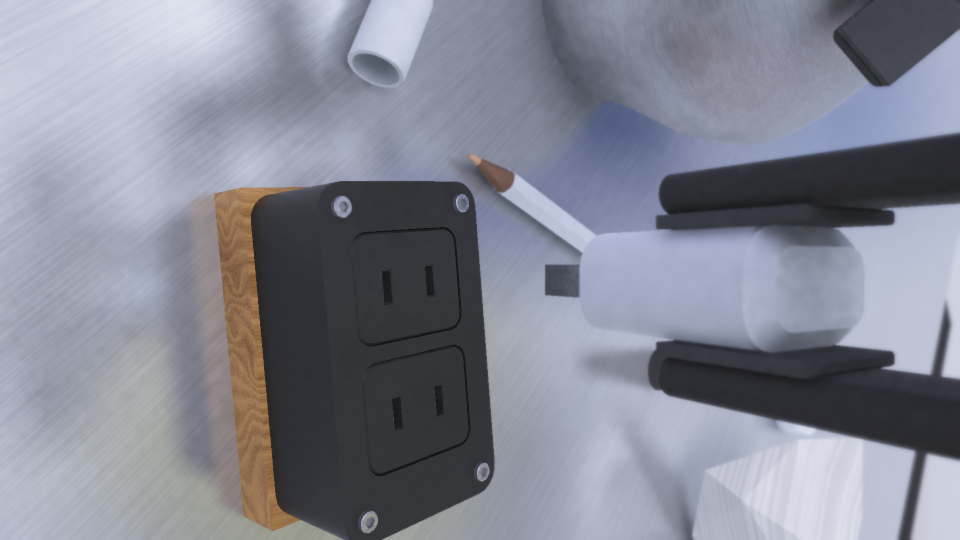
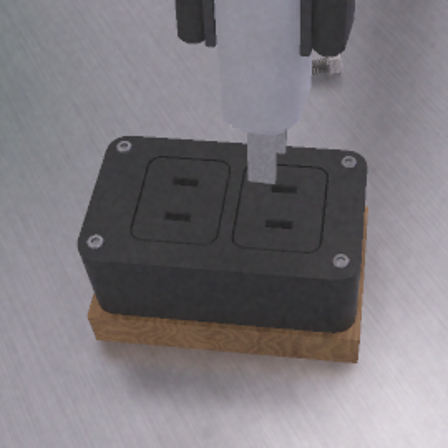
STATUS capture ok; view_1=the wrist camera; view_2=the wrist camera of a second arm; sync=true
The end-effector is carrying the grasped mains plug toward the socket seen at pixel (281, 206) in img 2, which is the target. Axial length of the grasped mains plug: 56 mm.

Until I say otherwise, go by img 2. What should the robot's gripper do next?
Swing the grasped mains plug's back end 14 deg closer to the camera, pivoting on its tip. Turn it 5 deg counterclockwise, as seen from its back end. Move the grasped mains plug 3.0 mm right and 14.7 mm farther from the camera. Then push it straight in.
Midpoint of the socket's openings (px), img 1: (410, 283)
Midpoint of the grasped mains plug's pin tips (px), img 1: (571, 279)
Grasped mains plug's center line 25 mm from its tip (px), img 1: (660, 282)
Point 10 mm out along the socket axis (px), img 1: (439, 283)
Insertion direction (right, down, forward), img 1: [-0.72, 0.02, 0.70]
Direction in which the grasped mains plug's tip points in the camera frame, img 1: [-0.52, 0.00, 0.85]
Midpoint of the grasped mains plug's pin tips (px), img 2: (267, 166)
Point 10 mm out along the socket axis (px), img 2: (280, 183)
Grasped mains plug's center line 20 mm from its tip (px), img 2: (267, 93)
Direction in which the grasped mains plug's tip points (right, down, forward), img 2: [0.00, 0.78, 0.63]
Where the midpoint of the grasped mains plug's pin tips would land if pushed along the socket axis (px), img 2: (272, 249)
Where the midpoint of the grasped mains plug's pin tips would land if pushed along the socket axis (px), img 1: (457, 280)
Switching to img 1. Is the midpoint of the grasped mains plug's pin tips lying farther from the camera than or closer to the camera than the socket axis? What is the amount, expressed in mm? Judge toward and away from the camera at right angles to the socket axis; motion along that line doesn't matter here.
15.0 mm farther
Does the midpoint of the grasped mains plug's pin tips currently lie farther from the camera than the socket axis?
Yes
